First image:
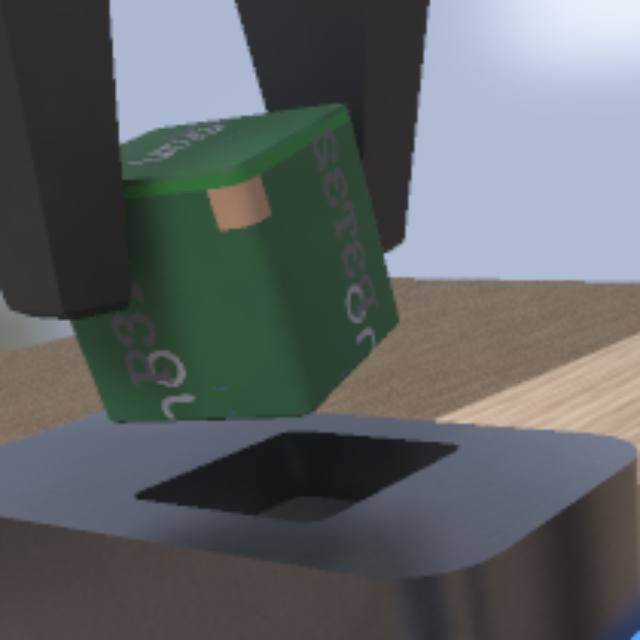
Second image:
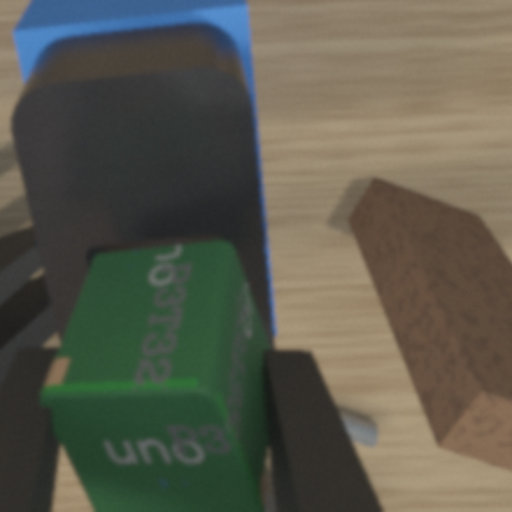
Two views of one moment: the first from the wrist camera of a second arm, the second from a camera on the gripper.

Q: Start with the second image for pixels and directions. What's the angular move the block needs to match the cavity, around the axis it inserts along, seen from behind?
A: 12 degrees clockwise
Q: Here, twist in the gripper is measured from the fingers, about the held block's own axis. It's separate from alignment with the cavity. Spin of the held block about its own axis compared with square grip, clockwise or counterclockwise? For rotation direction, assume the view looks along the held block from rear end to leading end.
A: Counterclockwise
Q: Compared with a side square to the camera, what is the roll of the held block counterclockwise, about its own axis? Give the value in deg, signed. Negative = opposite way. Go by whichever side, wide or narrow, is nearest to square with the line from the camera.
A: +27
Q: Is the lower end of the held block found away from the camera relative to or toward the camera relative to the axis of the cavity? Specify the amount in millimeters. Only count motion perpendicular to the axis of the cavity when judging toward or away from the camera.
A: Toward, 8 mm
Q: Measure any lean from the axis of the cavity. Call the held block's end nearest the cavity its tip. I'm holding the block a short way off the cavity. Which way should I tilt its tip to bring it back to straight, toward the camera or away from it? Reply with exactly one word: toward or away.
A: away
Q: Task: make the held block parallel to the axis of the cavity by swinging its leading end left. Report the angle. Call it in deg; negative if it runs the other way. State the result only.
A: +11
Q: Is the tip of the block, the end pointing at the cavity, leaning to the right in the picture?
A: Yes
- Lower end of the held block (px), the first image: (261, 370)
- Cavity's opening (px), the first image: (301, 470)
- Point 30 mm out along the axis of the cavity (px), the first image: (254, 170)
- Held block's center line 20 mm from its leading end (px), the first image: (202, 185)
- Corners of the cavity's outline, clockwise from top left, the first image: (124, 497), (289, 429), (467, 445), (316, 524)
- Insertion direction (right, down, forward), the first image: [0.08, 0.94, 0.34]
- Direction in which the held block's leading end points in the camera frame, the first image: [0.18, 0.85, 0.50]
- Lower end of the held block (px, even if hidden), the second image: (182, 303)
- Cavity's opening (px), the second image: (162, 294)
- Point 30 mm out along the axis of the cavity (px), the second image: (160, 478)
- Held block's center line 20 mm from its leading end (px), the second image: (156, 430)
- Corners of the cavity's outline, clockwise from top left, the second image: (84, 246), (223, 233), (236, 340), (105, 351)
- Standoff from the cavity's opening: 9 mm
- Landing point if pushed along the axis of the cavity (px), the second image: (180, 259)
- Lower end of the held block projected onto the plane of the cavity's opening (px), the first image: (274, 452)
